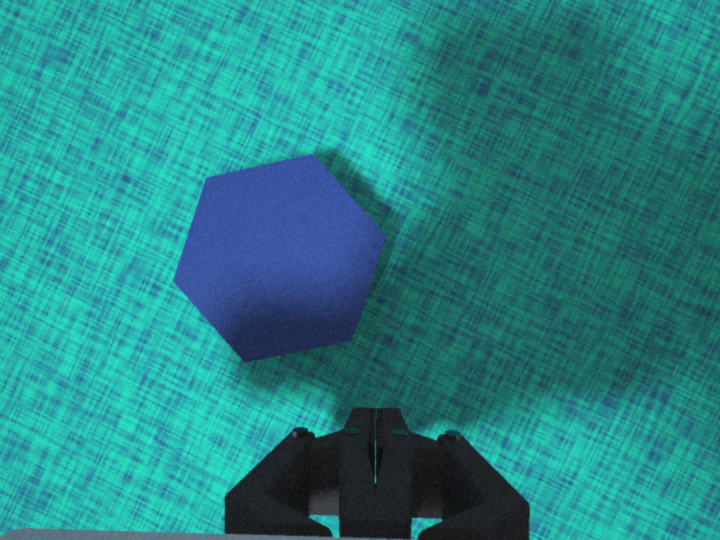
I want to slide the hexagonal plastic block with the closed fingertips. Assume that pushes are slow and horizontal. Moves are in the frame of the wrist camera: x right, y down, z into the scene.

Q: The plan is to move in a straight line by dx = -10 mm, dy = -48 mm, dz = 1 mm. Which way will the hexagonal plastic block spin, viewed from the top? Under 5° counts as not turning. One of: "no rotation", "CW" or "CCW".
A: CCW

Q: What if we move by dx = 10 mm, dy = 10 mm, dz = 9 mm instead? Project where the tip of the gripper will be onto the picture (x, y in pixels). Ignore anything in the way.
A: [400, 451]

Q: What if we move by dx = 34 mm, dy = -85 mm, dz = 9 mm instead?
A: [465, 203]
